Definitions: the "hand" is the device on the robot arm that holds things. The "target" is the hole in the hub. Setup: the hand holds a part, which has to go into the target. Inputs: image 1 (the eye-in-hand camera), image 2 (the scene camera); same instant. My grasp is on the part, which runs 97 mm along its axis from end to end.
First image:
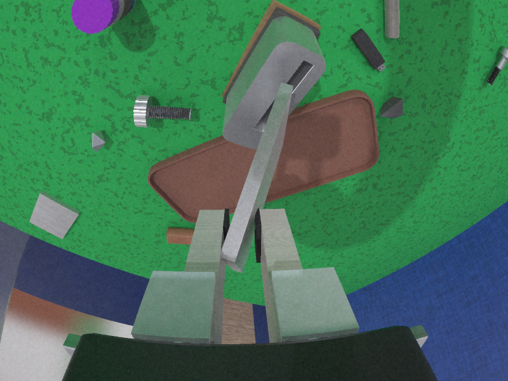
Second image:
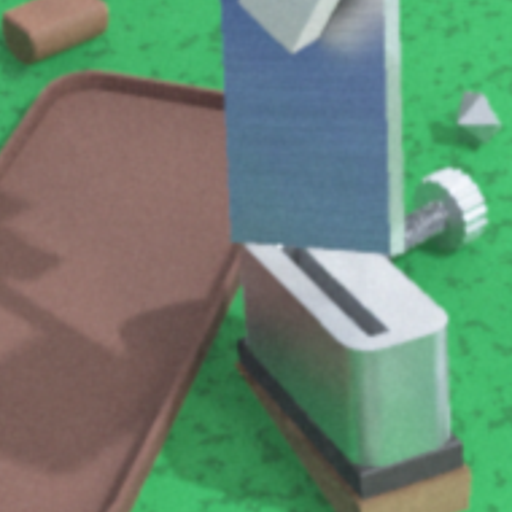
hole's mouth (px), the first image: (280, 99)
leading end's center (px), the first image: (282, 118)
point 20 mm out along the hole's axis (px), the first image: (282, 119)
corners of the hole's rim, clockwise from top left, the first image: (303, 60), (313, 65), (262, 131), (253, 128)
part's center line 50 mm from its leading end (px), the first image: (259, 186)
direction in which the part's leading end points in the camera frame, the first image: [0.29, -0.89, 0.34]
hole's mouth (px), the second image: (331, 287)
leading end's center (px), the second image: (315, 247)
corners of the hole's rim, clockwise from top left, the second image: (277, 247), (297, 242), (390, 330), (369, 337)
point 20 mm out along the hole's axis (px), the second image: (328, 231)
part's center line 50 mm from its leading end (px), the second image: (309, 86)
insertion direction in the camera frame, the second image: [0.05, 0.83, 0.56]
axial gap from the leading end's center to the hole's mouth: 13.1 mm
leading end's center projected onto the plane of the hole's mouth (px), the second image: (317, 283)
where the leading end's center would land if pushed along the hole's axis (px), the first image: (281, 105)
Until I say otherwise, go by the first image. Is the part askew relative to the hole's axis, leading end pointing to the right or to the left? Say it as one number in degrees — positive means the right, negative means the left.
18.9
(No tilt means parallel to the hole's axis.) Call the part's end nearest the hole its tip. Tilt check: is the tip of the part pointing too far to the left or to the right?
right
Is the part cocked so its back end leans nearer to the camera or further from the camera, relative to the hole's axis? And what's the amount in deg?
further, 9.4 degrees
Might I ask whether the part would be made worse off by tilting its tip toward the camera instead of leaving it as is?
Yes
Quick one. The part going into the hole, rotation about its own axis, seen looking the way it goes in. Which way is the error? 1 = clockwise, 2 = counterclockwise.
2
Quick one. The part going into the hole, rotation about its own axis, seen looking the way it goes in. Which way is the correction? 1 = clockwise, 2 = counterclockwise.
1
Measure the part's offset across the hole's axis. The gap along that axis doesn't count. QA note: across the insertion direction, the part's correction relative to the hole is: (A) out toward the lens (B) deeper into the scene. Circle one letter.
A
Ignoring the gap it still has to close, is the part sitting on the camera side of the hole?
No
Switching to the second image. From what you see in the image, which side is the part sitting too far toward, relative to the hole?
The left
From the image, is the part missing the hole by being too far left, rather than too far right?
Yes
